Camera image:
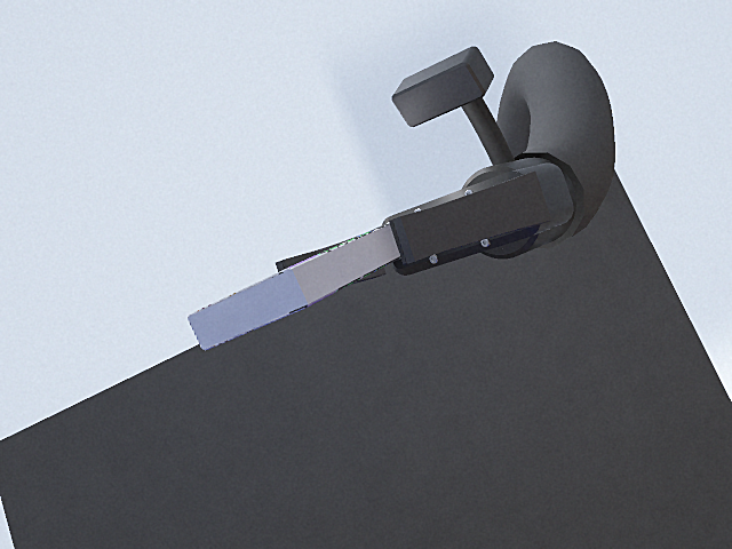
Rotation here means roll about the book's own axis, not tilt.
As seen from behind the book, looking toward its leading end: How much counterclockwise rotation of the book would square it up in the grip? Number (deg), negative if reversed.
4.0

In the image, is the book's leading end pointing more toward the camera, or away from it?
toward

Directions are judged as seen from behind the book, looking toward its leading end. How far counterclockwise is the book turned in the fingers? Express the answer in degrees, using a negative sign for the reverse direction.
-4.0
